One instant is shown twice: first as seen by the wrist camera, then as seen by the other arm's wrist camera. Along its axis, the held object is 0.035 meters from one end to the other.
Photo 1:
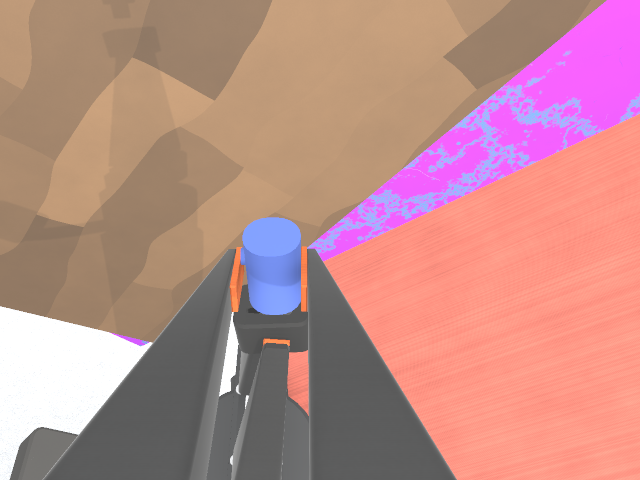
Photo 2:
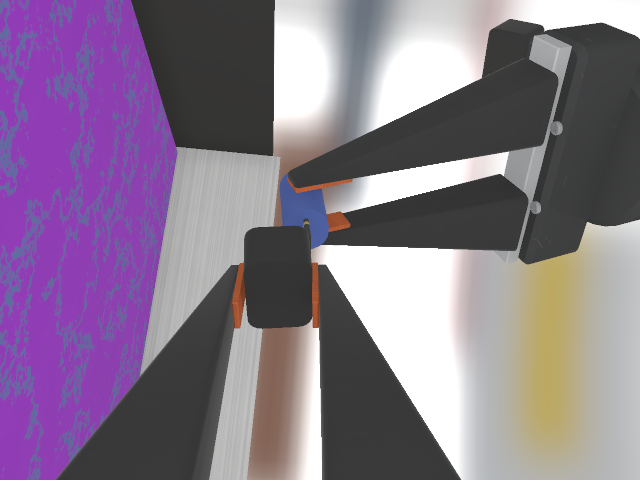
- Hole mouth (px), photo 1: (261, 309)
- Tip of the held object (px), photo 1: (276, 312)
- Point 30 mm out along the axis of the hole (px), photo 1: (250, 249)
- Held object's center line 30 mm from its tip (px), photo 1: (272, 247)
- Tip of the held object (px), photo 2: (308, 246)
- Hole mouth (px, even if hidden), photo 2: (285, 249)
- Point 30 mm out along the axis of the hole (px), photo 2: (281, 191)
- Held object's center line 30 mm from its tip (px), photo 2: (301, 195)
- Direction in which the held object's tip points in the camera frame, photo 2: [0.09, 0.59, -0.80]
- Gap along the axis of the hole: 0.0080 m
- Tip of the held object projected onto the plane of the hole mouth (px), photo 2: (310, 263)
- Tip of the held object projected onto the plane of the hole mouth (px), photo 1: (278, 327)
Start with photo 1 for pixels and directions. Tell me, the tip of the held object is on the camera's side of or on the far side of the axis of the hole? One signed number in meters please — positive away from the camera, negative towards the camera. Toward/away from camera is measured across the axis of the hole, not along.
-0.0082
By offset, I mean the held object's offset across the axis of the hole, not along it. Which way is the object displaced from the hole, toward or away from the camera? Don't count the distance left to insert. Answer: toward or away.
toward
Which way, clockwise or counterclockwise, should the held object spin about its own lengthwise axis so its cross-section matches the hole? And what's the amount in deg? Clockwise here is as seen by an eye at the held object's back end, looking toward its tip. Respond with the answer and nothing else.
0 degrees
